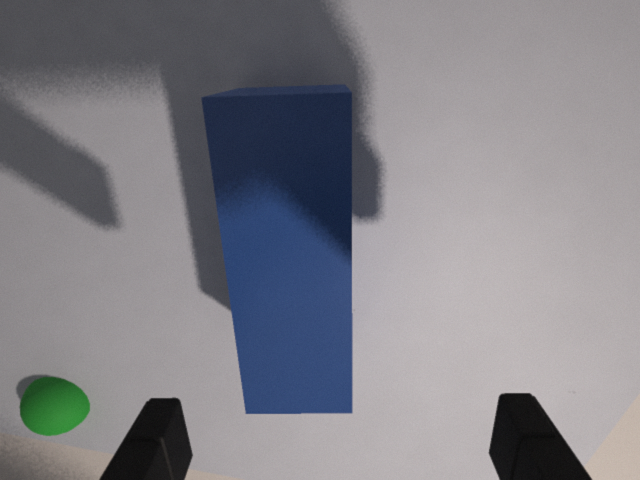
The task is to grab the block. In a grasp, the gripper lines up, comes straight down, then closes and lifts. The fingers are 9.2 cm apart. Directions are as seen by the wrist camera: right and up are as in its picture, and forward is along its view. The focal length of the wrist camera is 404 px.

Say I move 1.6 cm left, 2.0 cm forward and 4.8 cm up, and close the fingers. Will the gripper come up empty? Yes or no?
No

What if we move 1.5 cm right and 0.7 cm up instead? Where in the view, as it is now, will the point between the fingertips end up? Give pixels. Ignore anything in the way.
[387, 402]

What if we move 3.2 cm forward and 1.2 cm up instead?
[334, 354]

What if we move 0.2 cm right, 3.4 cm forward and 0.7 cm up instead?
[339, 366]

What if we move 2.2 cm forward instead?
[335, 397]

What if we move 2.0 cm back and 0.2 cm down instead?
[341, 470]

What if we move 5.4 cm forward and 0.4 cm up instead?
[332, 360]

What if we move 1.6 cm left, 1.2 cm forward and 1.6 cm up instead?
[288, 362]
